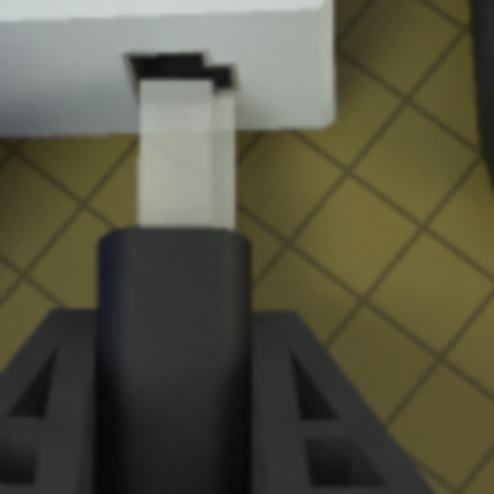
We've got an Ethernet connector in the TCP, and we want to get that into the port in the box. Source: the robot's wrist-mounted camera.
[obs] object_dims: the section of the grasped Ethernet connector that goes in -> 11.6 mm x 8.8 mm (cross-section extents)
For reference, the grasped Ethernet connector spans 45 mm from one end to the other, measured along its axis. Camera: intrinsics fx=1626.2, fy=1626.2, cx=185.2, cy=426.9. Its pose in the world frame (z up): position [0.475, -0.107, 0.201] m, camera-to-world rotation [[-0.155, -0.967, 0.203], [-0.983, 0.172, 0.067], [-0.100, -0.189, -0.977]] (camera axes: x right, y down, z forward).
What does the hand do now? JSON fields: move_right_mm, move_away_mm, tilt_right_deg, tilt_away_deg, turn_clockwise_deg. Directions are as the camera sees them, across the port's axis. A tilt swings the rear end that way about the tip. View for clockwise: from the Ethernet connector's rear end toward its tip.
{"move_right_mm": -0.4, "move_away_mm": -3.2, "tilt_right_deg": 0, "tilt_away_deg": 0, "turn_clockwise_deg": -6}
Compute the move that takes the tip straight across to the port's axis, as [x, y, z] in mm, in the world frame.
[0.0, 0.0, 3.2]
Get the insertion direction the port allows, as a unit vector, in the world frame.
[0.99, -0.16, 0.00]
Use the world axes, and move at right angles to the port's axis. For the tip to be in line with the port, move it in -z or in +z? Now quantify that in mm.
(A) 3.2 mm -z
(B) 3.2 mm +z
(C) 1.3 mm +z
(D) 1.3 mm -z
B
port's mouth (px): [172, 78]
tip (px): [175, 102]
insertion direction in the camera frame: [0.01, -0.98, 0.19]
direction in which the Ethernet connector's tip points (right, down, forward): [0.01, -0.98, 0.19]
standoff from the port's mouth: 1.1 mm
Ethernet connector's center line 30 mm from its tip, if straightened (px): [173, 410]
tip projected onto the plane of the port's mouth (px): [176, 92]
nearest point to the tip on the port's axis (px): [172, 89]
